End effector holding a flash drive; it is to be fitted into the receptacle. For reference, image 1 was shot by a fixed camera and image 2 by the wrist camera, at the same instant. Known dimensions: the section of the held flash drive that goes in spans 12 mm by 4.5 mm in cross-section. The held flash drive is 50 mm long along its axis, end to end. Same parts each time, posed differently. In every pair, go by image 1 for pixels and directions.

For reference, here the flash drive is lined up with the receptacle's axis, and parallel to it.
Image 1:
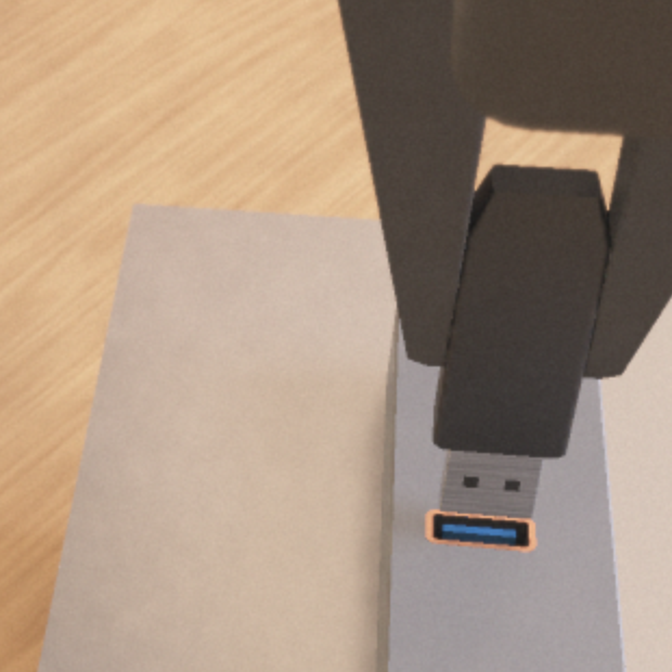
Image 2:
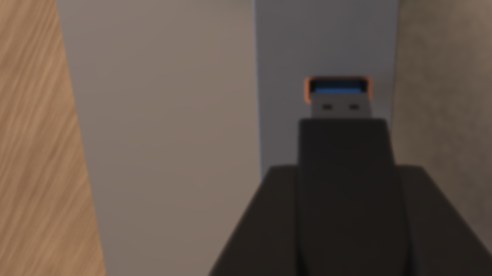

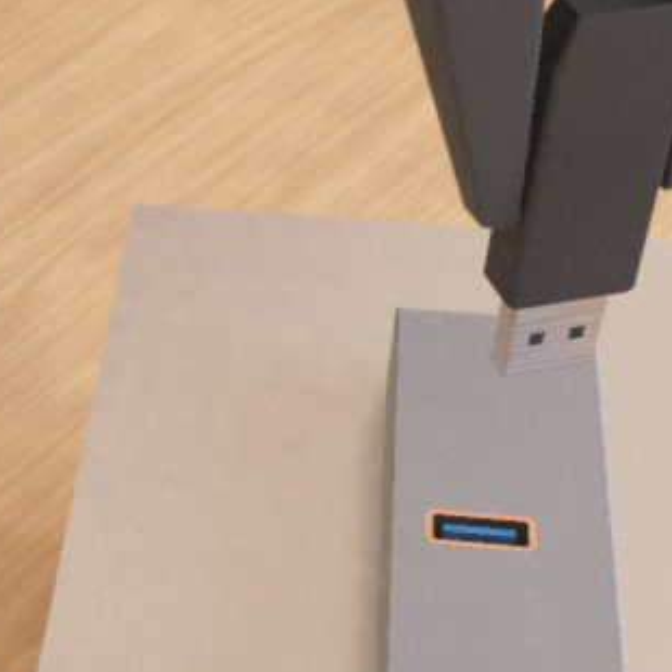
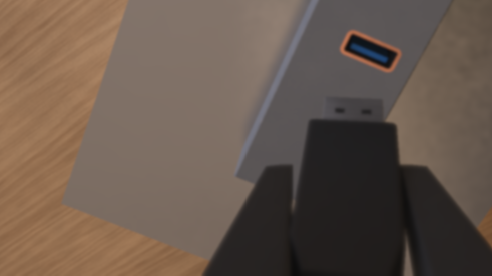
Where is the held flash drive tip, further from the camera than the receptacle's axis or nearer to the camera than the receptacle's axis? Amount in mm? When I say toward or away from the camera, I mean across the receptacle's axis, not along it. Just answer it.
Further, 1.9 mm

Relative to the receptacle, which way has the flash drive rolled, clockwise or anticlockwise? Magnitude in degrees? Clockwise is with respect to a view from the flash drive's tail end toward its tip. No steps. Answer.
Anticlockwise, 23°

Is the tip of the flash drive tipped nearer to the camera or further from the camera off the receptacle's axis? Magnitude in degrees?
0°

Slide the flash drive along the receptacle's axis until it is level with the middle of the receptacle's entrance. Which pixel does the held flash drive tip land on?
(507, 526)

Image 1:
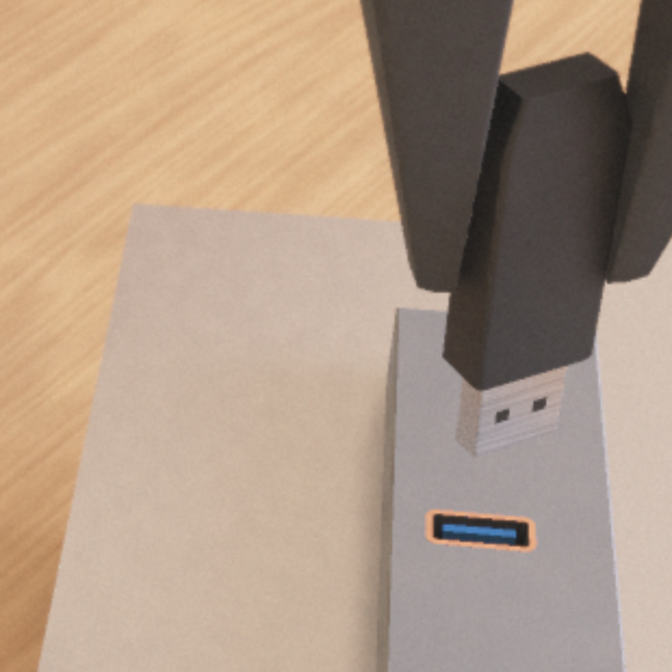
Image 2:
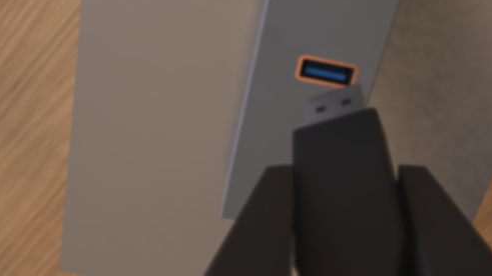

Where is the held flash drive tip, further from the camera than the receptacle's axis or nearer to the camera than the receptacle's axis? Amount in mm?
Nearer, 5.5 mm

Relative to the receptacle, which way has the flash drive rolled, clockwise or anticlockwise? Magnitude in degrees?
Anticlockwise, 31°

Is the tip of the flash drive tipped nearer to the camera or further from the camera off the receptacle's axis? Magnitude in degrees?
Nearer, 1°

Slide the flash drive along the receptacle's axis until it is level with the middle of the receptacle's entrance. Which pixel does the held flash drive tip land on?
(482, 558)

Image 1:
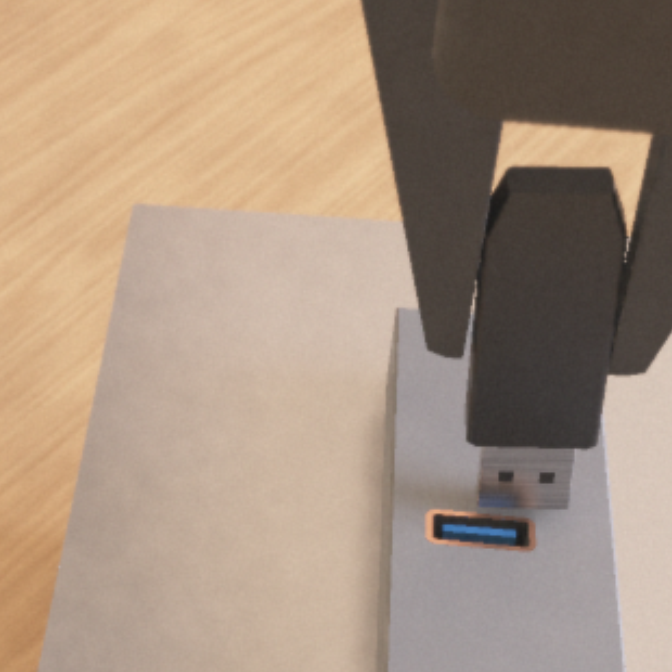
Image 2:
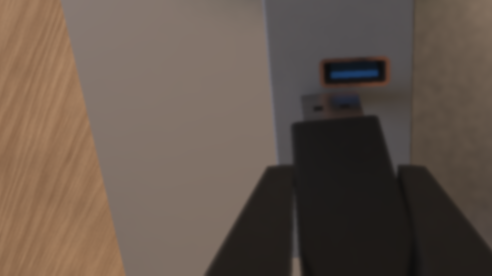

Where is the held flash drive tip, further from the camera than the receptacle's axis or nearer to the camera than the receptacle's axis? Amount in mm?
Further, 6.8 mm

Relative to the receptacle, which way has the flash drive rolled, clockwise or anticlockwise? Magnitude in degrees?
Anticlockwise, 1°

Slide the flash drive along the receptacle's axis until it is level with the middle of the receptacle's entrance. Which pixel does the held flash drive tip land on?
(520, 504)

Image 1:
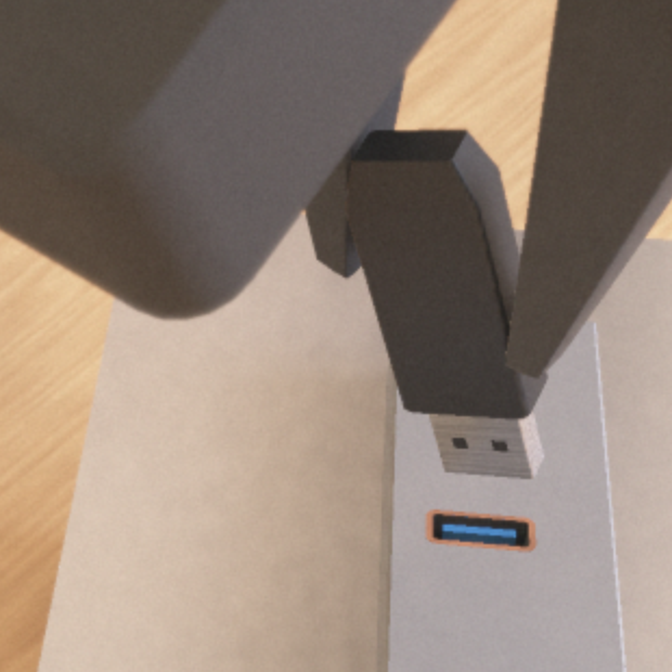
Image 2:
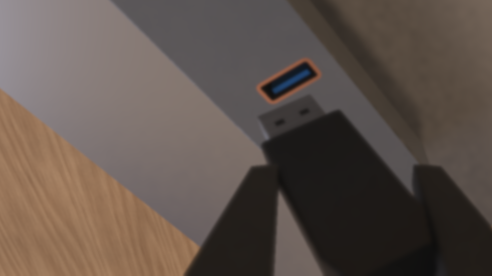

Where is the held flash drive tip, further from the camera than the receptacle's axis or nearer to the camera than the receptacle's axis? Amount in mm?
Nearer, 2.6 mm

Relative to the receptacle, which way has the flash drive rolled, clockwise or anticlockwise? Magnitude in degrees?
Clockwise, 20°

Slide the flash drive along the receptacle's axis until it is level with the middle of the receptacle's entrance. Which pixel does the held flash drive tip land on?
(479, 543)

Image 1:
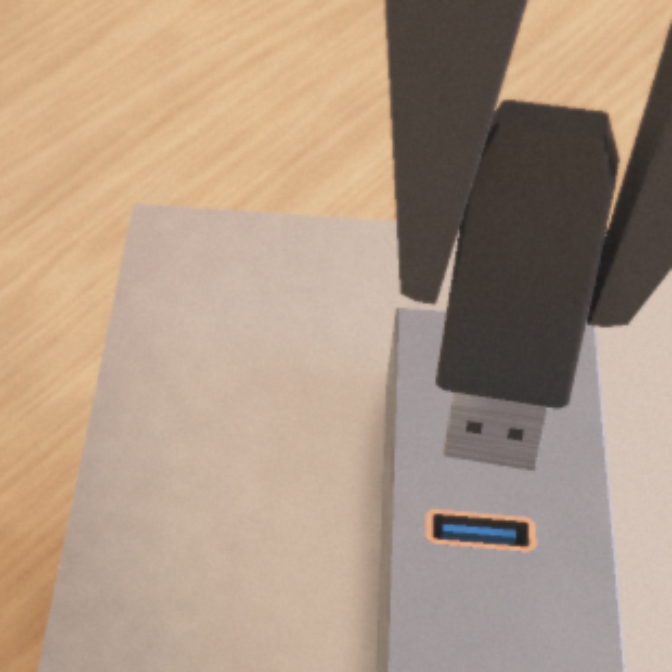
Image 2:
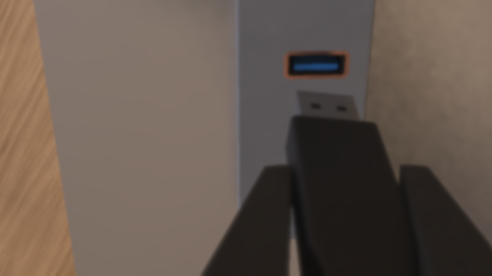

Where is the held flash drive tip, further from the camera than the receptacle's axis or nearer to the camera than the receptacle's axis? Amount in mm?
Further, 2.5 mm

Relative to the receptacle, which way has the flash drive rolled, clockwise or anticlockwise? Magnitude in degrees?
Clockwise, 8°

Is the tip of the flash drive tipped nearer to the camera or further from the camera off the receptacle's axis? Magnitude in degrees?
0°

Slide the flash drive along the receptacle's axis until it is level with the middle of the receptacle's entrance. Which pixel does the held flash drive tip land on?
(478, 518)
